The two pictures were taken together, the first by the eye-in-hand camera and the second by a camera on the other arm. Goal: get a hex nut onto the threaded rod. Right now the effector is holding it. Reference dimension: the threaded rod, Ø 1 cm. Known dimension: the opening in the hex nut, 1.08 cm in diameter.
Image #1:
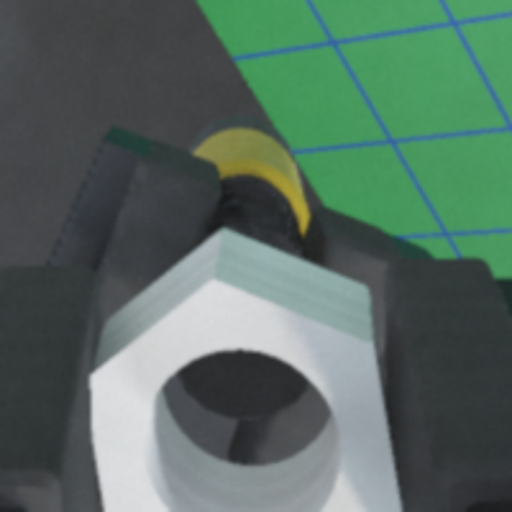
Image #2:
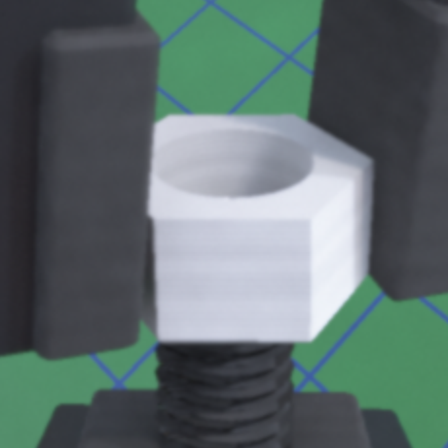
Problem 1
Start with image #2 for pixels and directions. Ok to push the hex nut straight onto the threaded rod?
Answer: Not yet. Swing the hex nut's rear end 8° away from the camera, pivoting on its leading end. Shift the hex nut 1 mm left and 1 mm away from the camera. Then guide it straight on.
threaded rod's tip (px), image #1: (246, 340)
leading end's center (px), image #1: (249, 377)
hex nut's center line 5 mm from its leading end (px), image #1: (244, 416)
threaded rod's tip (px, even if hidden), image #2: (224, 296)
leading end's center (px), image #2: (233, 275)
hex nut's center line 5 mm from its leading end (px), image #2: (232, 209)
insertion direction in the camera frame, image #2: [0.01, 0.99, 0.12]
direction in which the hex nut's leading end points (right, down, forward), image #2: [0.03, 0.96, 0.26]
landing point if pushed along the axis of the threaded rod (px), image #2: (233, 305)
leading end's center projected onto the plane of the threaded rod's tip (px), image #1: (248, 366)
